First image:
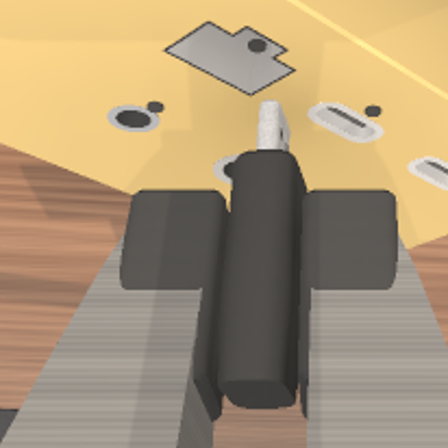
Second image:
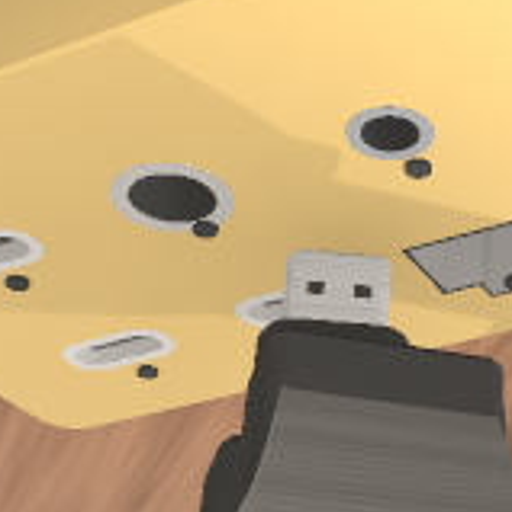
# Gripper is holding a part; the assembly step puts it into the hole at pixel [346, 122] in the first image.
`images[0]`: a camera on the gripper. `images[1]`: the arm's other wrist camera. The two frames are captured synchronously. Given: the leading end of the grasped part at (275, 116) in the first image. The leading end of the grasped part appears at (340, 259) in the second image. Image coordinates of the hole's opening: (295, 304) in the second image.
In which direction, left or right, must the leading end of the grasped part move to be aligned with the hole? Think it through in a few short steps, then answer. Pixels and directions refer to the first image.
Leading end at (275, 116), hole at (346, 122)
Gap along the axis ≈ 0.2 mm
Pushed straight in, it lands at (275, 115)
Its miss has a component of 70.9 px left
Scale that way ≈ 8.31 px/mm
Offset = 70.9 / 8.31 = 8.5 mm
Answer: Right

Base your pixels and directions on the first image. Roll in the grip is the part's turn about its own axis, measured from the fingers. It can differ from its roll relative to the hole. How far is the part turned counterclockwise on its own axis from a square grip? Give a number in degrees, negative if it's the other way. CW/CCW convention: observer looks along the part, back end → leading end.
8

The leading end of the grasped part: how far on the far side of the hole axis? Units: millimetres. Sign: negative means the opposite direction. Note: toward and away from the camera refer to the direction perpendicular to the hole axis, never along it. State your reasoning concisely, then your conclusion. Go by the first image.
The first image: leading end at (275, 116), hole at (346, 122)
The second image: leading end at (340, 259), hole at (295, 304)
Let g be the gap along the axis, d the offset away from the first image's camera, and s the offset to the right in the first image
s ≈ -8.5 mm
In the first image it looks -0.8 mm out along the axis: 0.87 g + 0.49 d + 0.02 s = -0.8
In the second image it looks 3.1 mm across the axis (right is positive): -0.98 d - 0.21 s = 3.1
Solving: g = 0.0 mm, d = -1.3 mm
Answer: -1.3

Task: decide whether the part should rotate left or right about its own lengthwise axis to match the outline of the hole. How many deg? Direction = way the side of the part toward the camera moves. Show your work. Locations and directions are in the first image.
Across its leading end, its midline runs from (265, 117) to (285, 115)
Matched to the hole, that would run from (268, 120) to (282, 112)
So it's rolled about 36° right
Answer: Left, 36°
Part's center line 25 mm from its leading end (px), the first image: (260, 351)
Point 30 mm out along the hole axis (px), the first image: (349, 415)
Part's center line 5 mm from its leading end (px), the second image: (336, 317)
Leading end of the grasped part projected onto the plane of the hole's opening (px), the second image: (340, 257)
